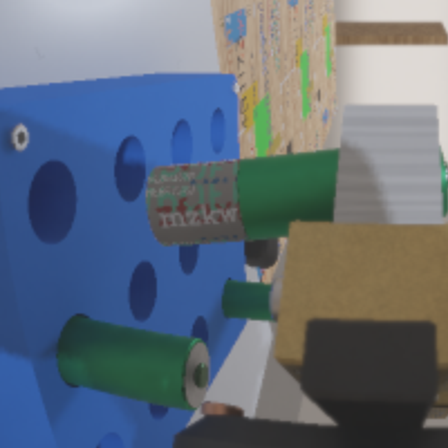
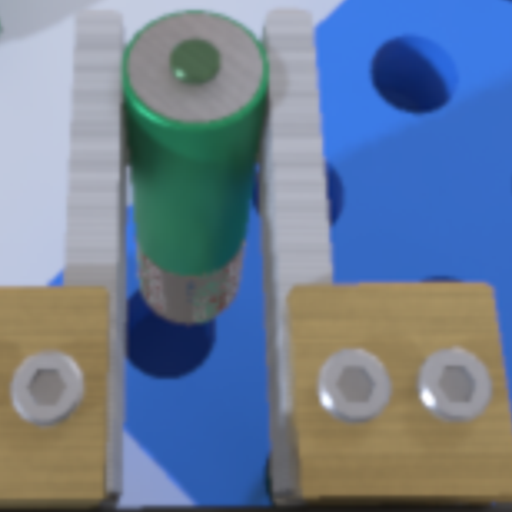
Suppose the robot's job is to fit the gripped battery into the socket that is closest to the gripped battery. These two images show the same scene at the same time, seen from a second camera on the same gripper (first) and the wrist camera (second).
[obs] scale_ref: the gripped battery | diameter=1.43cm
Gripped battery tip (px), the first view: (159, 206)
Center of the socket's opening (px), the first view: (53, 202)
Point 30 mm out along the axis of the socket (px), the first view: (200, 219)
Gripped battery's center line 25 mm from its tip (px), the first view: (296, 194)
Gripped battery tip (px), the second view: (189, 275)
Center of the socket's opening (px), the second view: (167, 328)
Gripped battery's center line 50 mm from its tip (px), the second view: (195, 65)
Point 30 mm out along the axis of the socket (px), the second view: (164, 284)
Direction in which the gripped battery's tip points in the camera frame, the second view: [0.00, 0.56, 0.83]
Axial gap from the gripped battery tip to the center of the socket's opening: 20.3 mm
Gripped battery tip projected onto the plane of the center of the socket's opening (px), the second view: (188, 305)
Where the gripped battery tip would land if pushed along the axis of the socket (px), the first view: (68, 195)
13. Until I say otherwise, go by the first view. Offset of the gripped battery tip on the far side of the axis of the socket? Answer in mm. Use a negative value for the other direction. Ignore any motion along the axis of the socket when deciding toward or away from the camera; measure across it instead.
4.6
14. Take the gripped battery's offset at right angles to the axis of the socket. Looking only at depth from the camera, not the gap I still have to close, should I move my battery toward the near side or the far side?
Toward the near side.
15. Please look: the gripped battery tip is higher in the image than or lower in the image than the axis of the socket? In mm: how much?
Higher, 1.6 mm
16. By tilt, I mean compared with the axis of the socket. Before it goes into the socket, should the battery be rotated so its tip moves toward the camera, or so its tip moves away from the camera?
It should be rotated so its tip moves away from the camera.
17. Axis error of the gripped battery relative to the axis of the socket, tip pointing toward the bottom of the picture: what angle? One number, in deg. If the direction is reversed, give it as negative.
8.6
